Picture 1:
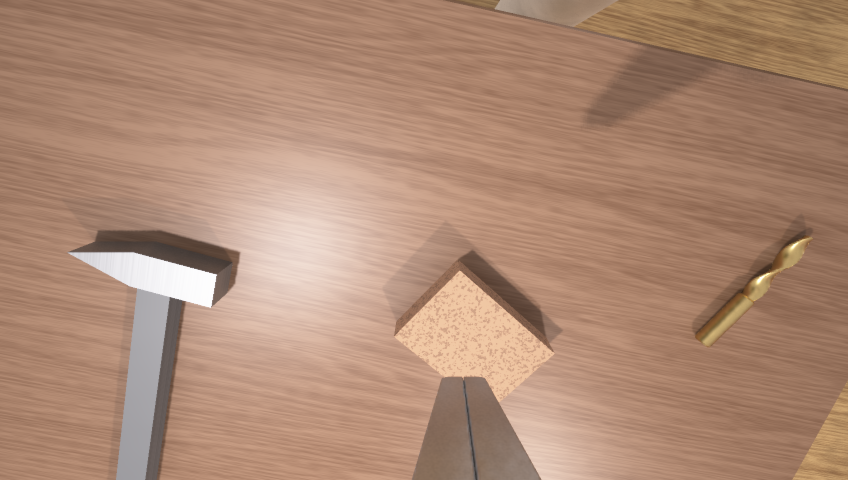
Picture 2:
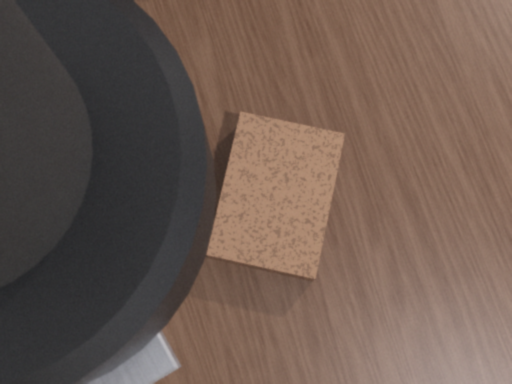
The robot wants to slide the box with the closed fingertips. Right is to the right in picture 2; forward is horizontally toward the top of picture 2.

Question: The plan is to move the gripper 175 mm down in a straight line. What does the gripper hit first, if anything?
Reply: Nothing
